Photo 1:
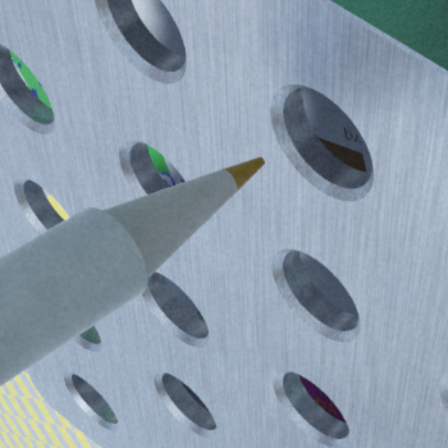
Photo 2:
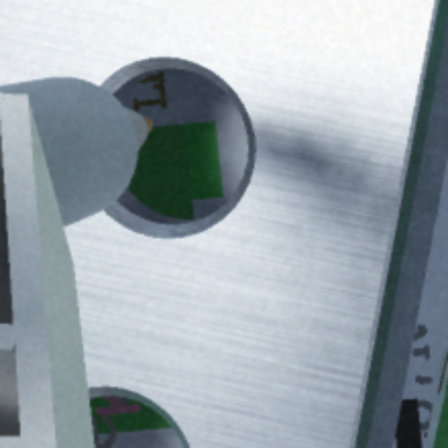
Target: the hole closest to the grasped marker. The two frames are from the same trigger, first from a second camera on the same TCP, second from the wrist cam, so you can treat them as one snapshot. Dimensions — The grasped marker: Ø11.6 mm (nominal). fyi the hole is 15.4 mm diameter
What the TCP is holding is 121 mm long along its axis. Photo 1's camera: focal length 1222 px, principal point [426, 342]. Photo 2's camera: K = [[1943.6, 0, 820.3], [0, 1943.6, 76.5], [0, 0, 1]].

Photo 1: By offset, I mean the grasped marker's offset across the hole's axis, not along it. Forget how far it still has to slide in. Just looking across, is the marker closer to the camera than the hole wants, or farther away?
farther away

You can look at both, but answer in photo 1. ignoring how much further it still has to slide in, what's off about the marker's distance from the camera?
it's too far

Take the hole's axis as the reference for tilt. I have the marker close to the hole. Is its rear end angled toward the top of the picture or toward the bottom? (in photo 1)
Top

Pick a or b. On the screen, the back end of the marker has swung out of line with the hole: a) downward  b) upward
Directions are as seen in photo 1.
b

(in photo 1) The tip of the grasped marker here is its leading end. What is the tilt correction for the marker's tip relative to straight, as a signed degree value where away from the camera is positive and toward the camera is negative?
-6°

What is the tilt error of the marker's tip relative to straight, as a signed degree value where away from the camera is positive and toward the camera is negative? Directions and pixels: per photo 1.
+6°

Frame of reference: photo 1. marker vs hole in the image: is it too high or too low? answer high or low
high

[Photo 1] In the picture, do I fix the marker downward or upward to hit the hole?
Fix it downward in the picture.
